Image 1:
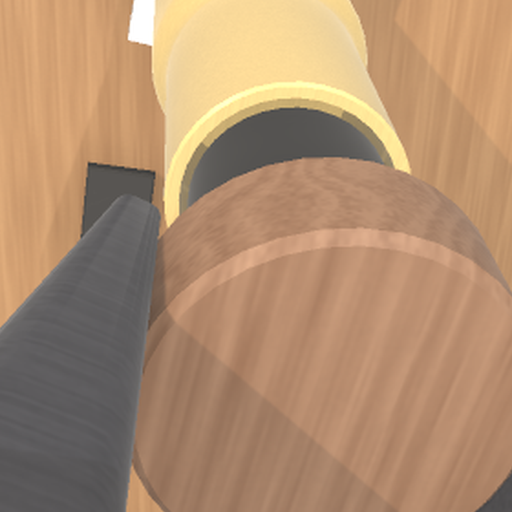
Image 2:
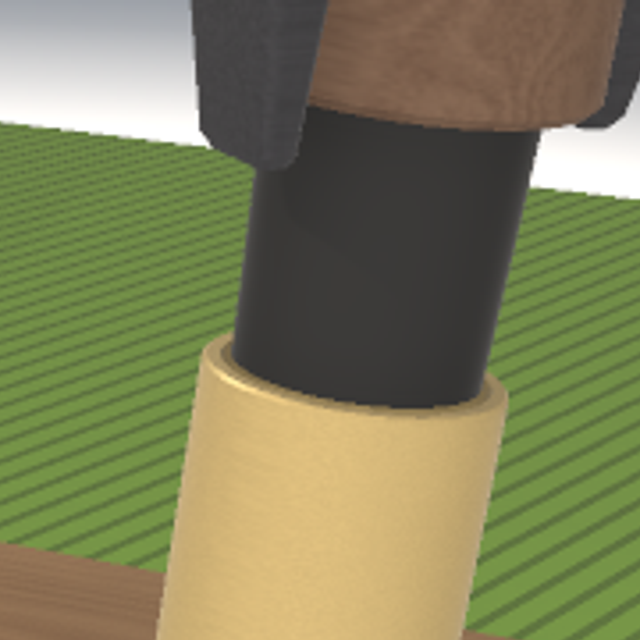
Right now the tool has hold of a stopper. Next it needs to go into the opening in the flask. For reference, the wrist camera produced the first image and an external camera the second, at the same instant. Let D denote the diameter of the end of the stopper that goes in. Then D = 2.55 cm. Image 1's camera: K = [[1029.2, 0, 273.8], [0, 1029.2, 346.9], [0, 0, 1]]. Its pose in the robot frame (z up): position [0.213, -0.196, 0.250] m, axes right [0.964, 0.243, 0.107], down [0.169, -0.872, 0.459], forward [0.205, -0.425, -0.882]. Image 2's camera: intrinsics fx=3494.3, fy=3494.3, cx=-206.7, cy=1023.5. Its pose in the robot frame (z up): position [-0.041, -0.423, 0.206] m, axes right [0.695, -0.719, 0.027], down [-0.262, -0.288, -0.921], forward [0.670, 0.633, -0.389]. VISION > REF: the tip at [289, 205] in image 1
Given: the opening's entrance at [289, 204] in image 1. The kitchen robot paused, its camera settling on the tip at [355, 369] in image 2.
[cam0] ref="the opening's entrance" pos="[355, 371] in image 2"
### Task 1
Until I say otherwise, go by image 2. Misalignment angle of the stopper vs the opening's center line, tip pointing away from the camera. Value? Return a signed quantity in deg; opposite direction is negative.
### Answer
0

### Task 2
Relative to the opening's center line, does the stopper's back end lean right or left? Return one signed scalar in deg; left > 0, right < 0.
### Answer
0
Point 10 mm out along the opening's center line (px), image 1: [297, 244]
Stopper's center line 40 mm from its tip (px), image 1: [332, 407]
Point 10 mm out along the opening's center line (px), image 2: [374, 268]
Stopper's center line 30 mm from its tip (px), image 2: [413, 51]
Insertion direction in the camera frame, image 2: [-0.10, 0.89, 0.45]
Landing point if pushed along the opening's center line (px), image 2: [355, 371]
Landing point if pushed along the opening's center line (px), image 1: [289, 204]
